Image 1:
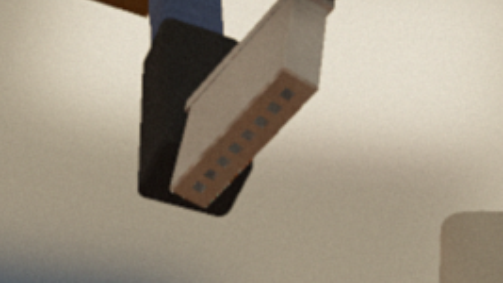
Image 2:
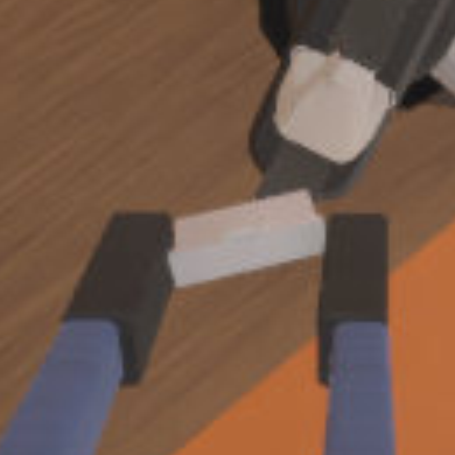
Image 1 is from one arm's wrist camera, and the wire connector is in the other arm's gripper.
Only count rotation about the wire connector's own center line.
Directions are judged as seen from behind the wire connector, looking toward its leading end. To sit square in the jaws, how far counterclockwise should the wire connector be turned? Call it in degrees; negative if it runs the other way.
-11.1

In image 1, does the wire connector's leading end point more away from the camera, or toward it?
toward

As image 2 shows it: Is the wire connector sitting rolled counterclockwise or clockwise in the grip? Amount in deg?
counterclockwise, 11.1°

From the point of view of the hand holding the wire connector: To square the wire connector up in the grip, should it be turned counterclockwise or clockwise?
clockwise

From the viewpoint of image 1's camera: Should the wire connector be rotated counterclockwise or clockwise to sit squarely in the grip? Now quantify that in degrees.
counterclockwise, 11.1°
